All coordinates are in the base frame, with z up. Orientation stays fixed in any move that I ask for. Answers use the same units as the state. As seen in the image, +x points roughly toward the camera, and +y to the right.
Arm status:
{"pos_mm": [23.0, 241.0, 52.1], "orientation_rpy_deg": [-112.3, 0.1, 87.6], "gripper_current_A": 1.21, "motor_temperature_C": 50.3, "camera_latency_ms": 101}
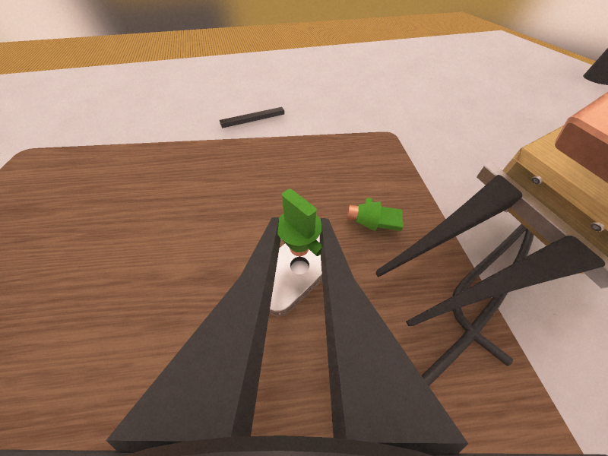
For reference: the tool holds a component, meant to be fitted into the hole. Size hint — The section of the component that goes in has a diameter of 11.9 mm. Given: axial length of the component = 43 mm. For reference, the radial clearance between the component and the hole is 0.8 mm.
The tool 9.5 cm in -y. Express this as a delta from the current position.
[0.0, -95.0, 0.0]
